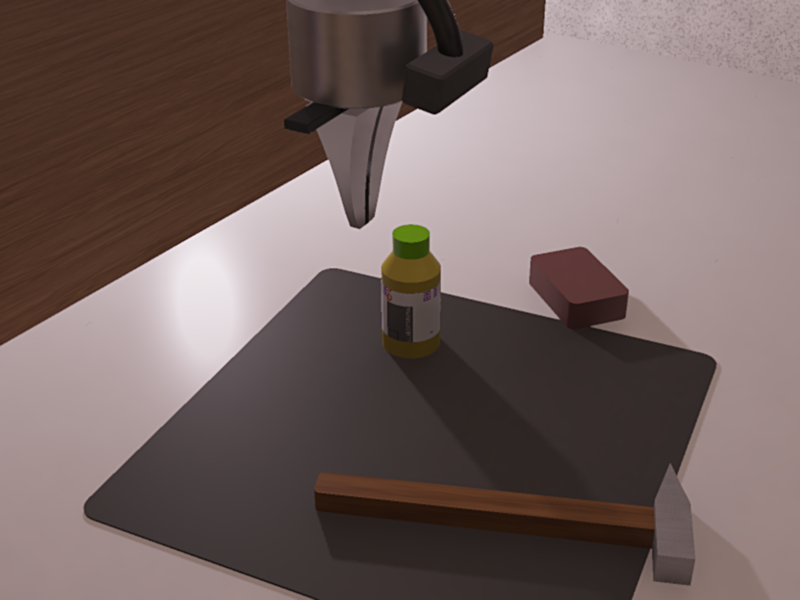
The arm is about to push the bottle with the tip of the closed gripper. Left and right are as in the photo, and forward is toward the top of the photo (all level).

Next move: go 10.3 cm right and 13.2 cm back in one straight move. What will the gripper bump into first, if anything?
Nothing
